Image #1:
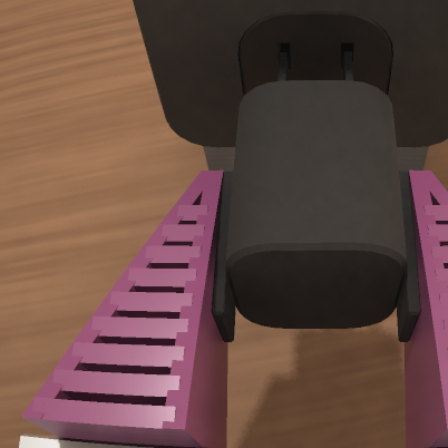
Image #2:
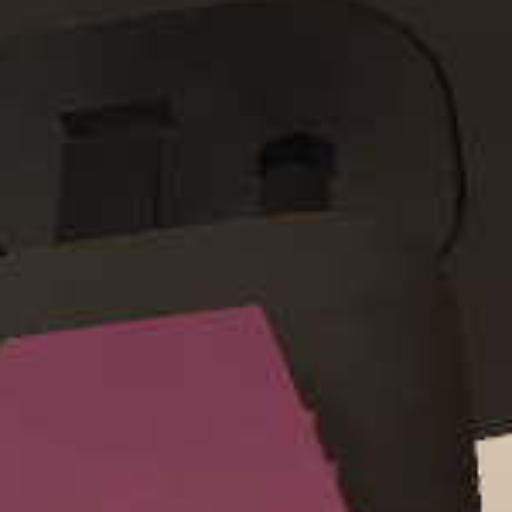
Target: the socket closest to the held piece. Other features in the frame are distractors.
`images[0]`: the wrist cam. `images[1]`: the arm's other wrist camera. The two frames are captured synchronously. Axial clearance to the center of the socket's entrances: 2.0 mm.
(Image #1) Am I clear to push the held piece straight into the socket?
Yes. It's lined up and straight, so guide it straight in.
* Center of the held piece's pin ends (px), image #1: (315, 79)
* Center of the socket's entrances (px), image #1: (315, 73)
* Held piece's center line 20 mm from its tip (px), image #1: (315, 156)
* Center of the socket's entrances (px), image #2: (212, 174)
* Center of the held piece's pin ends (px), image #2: (208, 195)
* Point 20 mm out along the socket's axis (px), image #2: (208, 406)
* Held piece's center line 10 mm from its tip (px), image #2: (207, 307)
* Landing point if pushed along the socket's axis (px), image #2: (209, 174)
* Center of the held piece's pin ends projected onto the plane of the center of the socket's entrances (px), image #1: (315, 72)

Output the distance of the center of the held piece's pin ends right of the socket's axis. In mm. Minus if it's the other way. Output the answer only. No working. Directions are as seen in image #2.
0
